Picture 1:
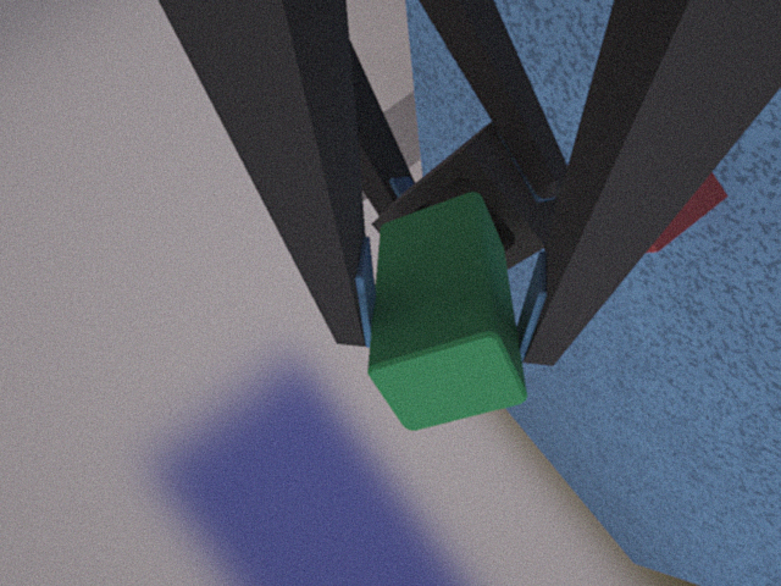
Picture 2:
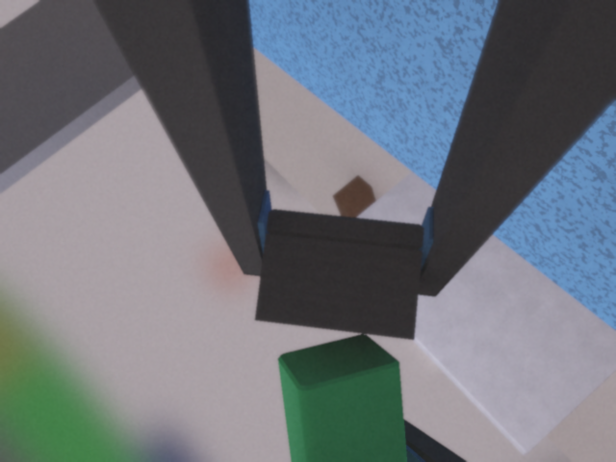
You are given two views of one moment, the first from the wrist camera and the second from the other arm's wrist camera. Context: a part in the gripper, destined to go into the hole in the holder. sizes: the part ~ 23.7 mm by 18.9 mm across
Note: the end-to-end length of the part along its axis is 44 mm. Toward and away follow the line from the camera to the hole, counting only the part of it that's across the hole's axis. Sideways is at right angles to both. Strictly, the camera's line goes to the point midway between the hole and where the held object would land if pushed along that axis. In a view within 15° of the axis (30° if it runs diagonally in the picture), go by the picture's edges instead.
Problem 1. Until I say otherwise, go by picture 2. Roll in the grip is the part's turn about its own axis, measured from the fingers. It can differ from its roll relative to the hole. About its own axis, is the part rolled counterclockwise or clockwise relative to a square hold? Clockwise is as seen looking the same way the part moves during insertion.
counterclockwise

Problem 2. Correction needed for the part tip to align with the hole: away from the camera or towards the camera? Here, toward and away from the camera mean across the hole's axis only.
away

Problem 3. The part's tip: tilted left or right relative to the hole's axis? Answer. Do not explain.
left

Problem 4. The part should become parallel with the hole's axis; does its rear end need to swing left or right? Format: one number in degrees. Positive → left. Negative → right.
11

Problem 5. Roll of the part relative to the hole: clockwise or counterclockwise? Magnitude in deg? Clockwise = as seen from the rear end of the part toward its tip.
clockwise, 22 degrees

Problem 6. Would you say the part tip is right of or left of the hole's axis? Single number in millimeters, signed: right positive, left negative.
1.3

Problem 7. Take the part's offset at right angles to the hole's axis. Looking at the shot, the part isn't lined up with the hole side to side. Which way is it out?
Right

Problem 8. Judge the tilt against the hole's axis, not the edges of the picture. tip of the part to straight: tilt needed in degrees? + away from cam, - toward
+21°
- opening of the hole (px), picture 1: x=453, y=234
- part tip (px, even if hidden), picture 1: x=442, y=239
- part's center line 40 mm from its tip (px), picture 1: x=447, y=369
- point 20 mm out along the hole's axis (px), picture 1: x=419, y=276
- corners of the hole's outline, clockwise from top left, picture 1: x=392, y=228, x=463, y=172, x=520, y=241, x=443, y=289
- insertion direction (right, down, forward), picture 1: [0.43, -0.50, 0.75]
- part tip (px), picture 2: x=336, y=357
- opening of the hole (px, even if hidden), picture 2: x=333, y=327
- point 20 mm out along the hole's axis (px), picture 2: x=324, y=416
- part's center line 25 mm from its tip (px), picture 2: x=346, y=454
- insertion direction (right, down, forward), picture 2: [0.12, -0.98, 0.13]
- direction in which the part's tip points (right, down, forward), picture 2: [-0.11, -0.97, -0.21]
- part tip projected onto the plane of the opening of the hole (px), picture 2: x=339, y=328
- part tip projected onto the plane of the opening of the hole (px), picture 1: x=452, y=227
